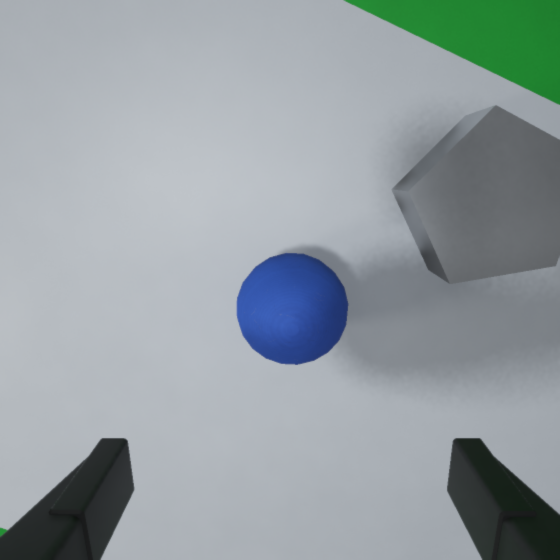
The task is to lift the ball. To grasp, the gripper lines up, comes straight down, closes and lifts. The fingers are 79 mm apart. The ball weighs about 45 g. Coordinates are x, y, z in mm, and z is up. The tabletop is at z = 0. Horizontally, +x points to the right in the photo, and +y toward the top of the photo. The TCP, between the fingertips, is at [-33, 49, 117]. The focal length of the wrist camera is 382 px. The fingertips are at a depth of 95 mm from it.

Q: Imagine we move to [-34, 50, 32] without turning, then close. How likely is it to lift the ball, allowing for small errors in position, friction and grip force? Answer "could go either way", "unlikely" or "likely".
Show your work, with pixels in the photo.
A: Open fingertips: [200, 328] and [370, 327]
Their height above the table: 32 mm
Way in: clear.
The fingers overlap it by 20 mm from their tips.
Width at the pads: 49 mm
Once gripped, the pads press on it about 10° from head-on.
Weight: about 45 g
Center of mass: [292, 308], 7 mm horizontally from the middle of where it's gripped
The pads can hold that.
Answer: likely
